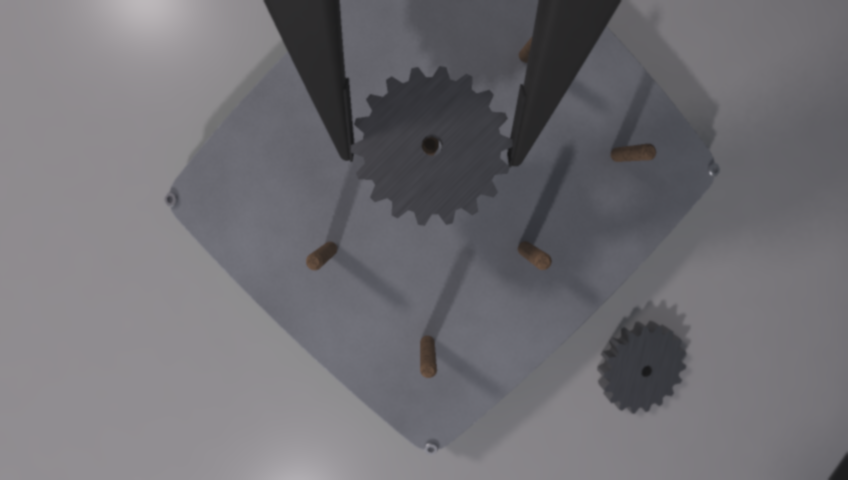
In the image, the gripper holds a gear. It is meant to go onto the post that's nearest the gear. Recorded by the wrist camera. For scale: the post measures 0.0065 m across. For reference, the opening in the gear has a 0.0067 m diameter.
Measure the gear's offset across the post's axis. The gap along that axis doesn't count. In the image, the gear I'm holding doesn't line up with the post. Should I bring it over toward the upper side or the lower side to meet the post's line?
upper
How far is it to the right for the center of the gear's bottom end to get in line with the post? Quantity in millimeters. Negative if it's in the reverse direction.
0
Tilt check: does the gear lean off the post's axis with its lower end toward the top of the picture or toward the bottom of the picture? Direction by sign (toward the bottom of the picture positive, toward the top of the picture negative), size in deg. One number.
0
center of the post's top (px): [430, 144]
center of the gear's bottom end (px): [431, 147]
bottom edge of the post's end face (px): [430, 149]
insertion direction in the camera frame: [-0.01, -0.13, 0.99]
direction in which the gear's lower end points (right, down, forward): [-0.01, -0.13, 0.99]
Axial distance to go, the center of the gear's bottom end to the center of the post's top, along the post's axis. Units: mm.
Can't tell exactly from nearly end-on: about 0 to 10 mm. A side view would help.
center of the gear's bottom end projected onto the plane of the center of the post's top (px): [430, 148]
